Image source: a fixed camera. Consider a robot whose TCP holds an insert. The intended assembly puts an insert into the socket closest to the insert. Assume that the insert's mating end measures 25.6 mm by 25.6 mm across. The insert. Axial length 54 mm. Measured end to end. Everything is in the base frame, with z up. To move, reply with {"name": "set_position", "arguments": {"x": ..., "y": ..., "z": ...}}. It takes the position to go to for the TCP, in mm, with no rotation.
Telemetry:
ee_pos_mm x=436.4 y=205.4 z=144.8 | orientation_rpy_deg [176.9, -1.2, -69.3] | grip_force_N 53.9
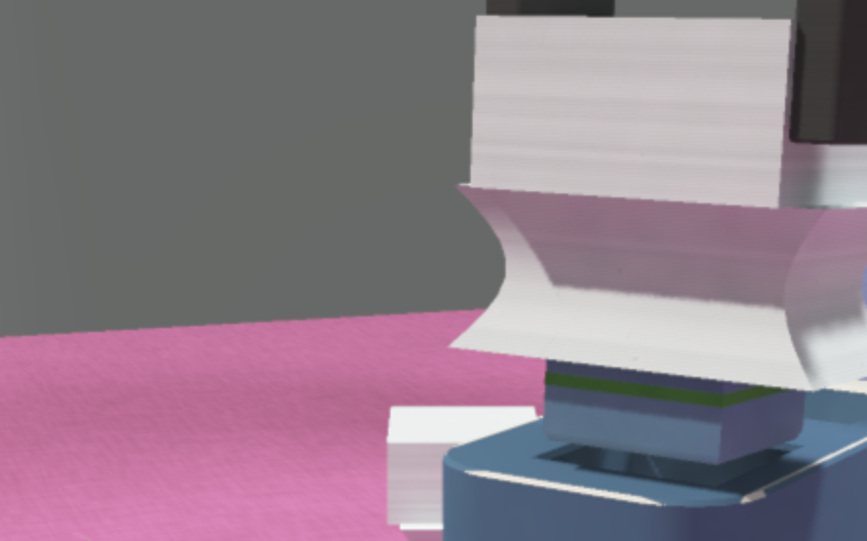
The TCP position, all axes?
x=436.4 y=205.4 z=144.8
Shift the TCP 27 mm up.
{"name": "set_position", "arguments": {"x": 436.4, "y": 205.4, "z": 171.8}}
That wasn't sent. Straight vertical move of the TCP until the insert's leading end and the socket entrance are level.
{"name": "set_position", "arguments": {"x": 436.4, "y": 205.4, "z": 141.6}}
